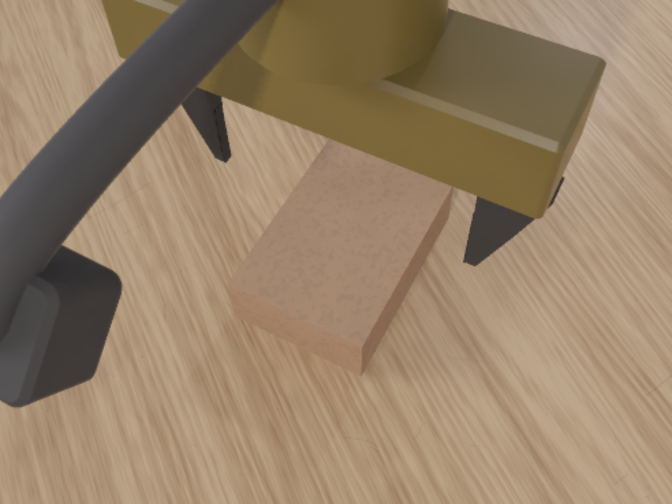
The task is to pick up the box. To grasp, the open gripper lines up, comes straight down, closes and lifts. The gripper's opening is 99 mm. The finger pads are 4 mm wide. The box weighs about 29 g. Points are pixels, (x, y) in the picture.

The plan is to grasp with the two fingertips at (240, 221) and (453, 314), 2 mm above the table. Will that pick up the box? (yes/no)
yes
